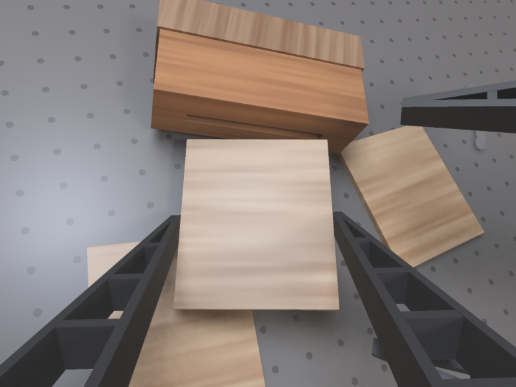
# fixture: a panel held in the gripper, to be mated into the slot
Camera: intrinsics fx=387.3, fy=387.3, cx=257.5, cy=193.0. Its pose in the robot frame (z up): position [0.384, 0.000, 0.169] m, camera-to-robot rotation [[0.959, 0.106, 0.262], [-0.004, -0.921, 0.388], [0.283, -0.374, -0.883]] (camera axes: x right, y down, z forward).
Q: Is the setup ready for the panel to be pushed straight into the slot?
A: No. Roll the panel 16 deg clockwise, as seen from its back end. Then slide it straight in.
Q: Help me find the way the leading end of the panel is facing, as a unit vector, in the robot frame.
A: [0.00, 1.00, 0.02]
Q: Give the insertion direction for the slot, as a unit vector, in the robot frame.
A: [-0.01, 1.00, 0.00]
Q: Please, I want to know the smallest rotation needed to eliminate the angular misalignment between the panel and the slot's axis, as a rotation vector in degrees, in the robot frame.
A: [-1, 0, 1]
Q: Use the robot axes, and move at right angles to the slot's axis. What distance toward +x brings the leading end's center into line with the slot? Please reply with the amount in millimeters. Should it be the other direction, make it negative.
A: 0.0
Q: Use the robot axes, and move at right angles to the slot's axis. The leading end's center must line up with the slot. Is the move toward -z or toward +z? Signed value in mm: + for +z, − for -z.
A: -0.3
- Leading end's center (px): [257, 141]
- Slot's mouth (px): [256, 128]
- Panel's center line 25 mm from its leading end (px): [256, 191]
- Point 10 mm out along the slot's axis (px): [257, 146]
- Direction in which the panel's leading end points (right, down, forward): [0.00, -0.93, 0.37]
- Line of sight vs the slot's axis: 58 deg
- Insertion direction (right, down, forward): [-0.02, -0.92, 0.39]
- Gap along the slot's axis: 7.1 mm
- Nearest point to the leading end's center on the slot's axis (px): [256, 141]
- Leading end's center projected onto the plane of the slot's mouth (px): [256, 127]
